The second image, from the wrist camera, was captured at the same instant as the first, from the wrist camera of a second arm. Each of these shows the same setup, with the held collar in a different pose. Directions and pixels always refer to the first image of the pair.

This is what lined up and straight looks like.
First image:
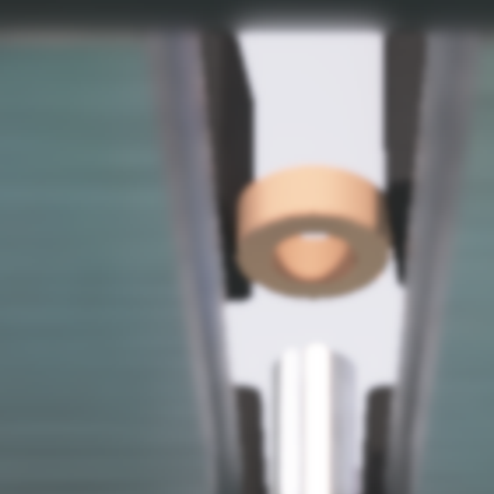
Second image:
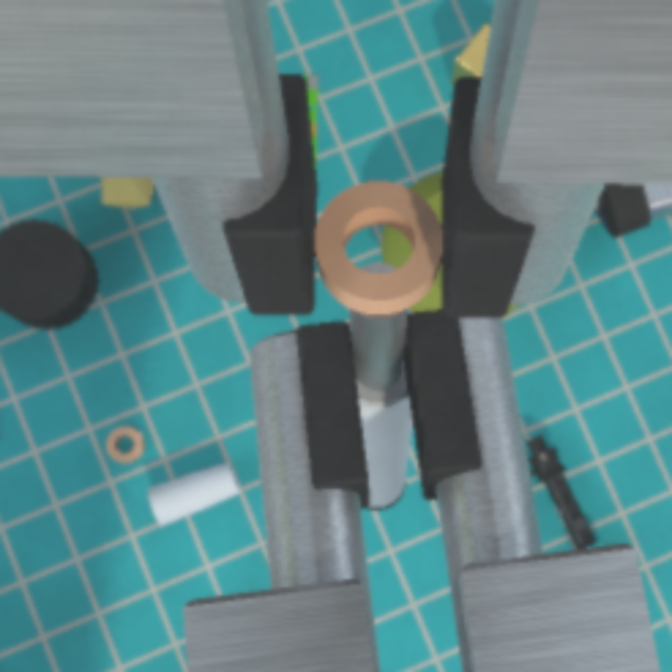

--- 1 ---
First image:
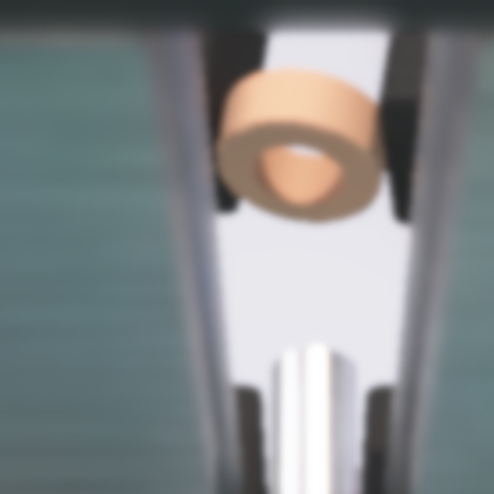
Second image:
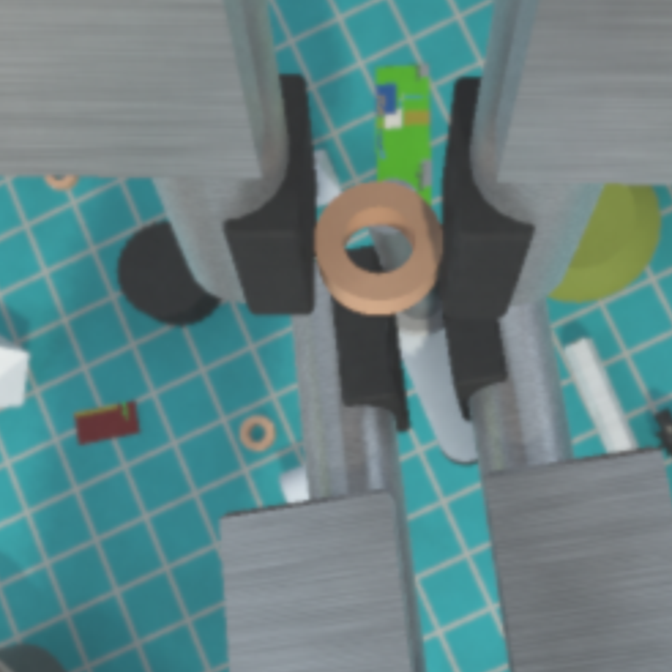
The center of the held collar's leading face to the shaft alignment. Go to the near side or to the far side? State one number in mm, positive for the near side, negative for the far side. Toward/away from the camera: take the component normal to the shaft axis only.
-12.5
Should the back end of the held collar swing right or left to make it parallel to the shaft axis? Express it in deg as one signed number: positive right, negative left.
-9
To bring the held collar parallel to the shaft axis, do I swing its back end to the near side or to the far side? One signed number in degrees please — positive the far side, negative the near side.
+2
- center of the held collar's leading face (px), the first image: [299, 176]
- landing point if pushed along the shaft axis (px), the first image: [298, 298]
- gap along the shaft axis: 12.3 mm

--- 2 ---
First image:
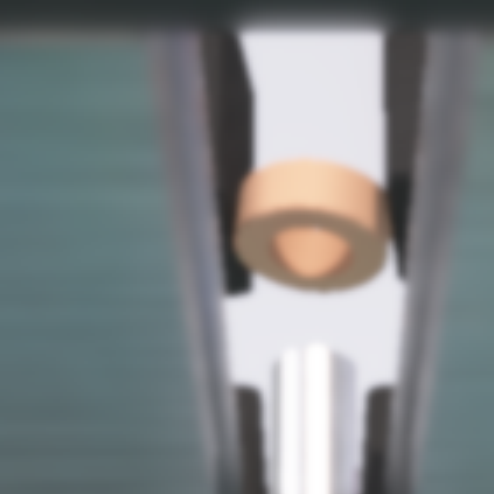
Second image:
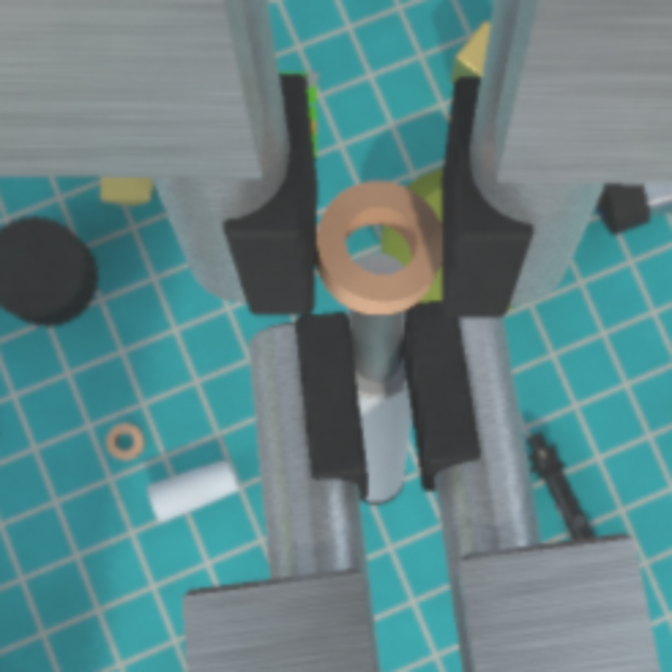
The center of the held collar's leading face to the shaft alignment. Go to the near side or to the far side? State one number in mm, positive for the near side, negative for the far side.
-1.3
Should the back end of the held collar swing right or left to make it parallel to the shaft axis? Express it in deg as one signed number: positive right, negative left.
-6
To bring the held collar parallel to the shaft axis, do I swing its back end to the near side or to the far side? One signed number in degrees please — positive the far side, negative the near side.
+2
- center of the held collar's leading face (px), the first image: [311, 253]
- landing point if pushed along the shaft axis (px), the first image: [310, 363]
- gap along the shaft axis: 11.7 mm
